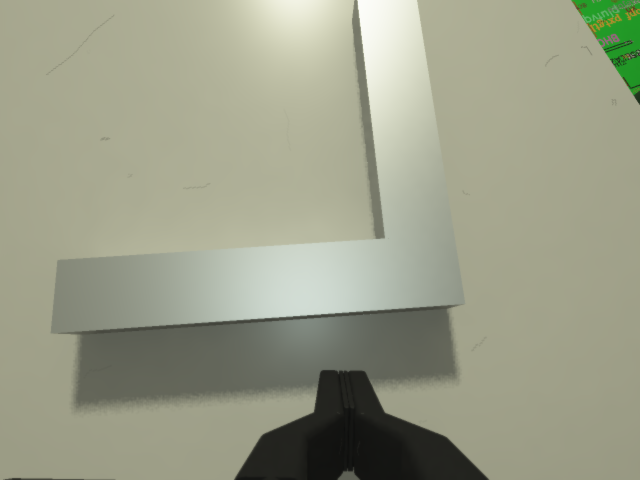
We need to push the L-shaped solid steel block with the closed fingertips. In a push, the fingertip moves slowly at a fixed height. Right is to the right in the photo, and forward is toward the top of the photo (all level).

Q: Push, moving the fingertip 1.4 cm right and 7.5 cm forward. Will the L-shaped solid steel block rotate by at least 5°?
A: Yes
